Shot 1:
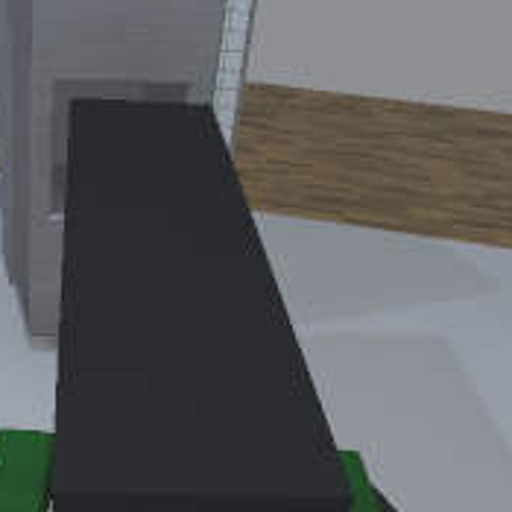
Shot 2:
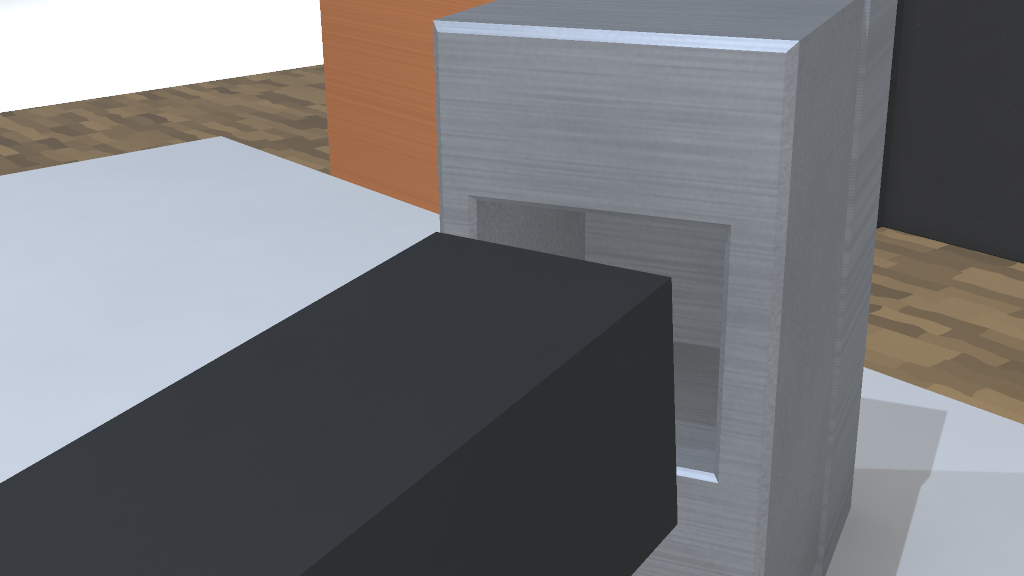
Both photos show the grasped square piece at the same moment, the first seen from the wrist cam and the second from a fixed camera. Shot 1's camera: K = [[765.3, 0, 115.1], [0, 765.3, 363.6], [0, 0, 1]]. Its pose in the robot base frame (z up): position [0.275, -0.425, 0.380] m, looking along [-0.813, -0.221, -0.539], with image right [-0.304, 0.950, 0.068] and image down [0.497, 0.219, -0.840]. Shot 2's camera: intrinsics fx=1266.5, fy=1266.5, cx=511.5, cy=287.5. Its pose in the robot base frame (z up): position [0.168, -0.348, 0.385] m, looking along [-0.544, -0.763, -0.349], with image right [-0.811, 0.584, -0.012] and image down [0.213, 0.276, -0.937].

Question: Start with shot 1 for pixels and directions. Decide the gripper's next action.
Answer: Swing the grasped square piece's tail end 10.9° right and 4.7° up in the image, pivoting on its tip. Move the grasped square piece 0.1 cm left and 0.1 cm down in the image. Then push it straight in.
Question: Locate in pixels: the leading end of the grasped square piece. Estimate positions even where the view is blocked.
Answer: [135, 167]
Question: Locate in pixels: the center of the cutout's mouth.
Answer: [119, 152]
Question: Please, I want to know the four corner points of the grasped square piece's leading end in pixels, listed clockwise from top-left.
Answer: [70, 97], [211, 104], [194, 230], [66, 225]
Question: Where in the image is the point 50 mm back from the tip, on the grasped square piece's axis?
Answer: [146, 256]
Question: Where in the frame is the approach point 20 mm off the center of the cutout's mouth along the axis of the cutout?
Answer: [134, 174]
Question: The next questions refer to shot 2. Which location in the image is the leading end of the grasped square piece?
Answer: [555, 375]
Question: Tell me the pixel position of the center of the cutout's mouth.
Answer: [592, 338]
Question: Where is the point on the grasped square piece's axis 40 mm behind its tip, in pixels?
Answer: [379, 517]
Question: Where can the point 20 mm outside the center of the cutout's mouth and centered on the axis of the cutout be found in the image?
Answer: [544, 388]
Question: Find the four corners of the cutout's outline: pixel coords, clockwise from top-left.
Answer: [473, 201], [724, 230], [712, 476], [479, 431]
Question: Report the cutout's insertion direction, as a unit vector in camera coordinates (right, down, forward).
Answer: [0.40, -0.32, 0.86]
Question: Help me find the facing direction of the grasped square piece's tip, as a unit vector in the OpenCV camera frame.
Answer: [0.56, -0.38, 0.73]
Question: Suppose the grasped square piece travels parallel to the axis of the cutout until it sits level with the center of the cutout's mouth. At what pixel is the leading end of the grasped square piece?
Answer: [597, 333]
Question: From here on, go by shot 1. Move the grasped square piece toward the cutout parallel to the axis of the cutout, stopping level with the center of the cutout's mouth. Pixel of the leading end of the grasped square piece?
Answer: [122, 149]
